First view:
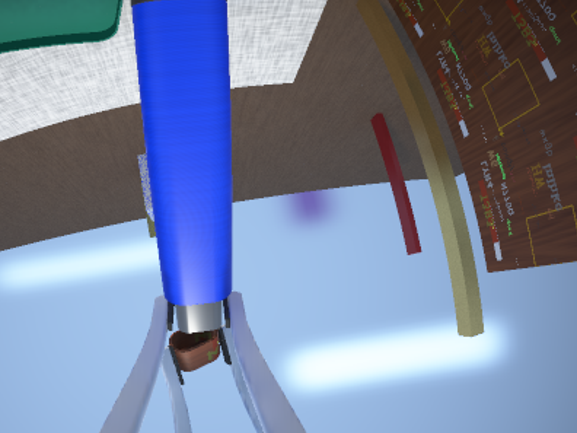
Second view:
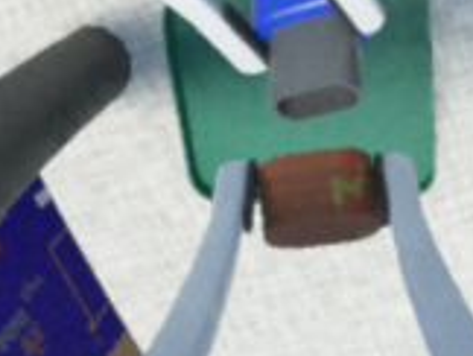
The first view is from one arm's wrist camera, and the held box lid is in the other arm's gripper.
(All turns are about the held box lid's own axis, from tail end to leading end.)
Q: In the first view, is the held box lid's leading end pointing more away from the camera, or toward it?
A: Toward
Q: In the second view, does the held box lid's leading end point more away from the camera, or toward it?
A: Away
